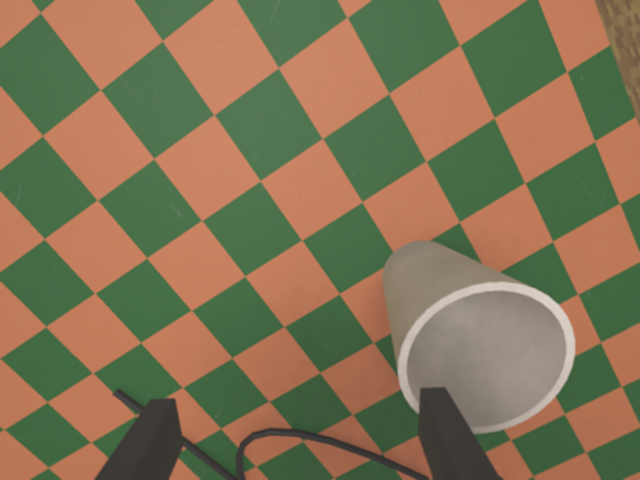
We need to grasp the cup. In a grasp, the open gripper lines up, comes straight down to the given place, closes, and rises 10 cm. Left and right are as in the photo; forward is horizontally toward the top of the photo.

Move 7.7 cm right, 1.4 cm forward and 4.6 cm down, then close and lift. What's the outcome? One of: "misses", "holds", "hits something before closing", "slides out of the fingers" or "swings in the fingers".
holds

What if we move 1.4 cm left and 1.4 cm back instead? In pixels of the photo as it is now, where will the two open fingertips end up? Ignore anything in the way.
(147, 451) and (380, 441)

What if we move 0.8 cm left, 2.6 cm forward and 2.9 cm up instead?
(102, 431) and (430, 417)
